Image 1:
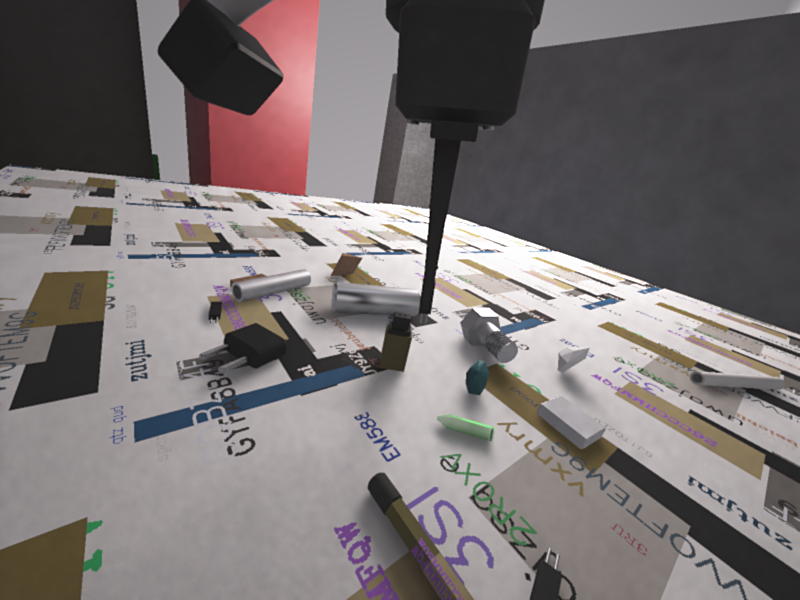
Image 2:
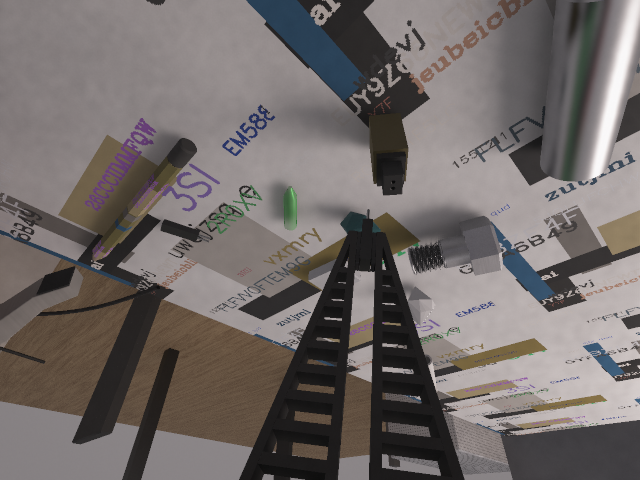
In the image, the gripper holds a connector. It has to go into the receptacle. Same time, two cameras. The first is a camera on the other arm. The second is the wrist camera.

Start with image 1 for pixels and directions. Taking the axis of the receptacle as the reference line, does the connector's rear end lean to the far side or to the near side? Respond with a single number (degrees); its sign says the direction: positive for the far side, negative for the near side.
-6

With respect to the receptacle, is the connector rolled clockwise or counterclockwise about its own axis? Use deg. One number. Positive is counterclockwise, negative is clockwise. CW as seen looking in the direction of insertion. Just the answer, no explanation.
-4

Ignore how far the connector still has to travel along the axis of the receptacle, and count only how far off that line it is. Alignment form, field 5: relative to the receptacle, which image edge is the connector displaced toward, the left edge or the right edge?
Right edge

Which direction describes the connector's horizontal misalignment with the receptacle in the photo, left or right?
Right

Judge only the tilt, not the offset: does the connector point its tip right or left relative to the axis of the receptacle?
right

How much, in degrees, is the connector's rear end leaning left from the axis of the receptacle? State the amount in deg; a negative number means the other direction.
5

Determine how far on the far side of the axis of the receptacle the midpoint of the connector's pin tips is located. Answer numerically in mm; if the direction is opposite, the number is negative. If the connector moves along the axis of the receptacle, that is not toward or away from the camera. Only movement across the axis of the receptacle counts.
-9.2

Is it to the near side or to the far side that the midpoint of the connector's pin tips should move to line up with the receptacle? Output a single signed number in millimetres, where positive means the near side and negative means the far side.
-9.2
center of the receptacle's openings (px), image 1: (402, 315)
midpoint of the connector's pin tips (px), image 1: (423, 322)
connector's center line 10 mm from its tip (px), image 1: (425, 310)
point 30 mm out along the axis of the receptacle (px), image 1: (411, 275)
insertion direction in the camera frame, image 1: [-0.19, 0.90, 0.39]
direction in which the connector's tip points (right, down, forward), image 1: [-0.09, 0.87, 0.48]
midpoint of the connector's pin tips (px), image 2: (368, 213)
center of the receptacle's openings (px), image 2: (393, 185)
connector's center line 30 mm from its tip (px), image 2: (365, 261)
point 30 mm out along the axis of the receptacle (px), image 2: (401, 238)
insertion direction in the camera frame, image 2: [0.02, -0.76, 0.65]
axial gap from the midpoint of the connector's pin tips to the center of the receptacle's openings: 2.4 mm
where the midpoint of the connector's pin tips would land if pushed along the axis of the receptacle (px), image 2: (367, 209)
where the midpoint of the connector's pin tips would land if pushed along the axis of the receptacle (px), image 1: (422, 325)

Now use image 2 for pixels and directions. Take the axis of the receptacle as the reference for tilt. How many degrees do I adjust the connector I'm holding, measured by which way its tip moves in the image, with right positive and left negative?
-5°

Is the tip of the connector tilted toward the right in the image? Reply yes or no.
yes
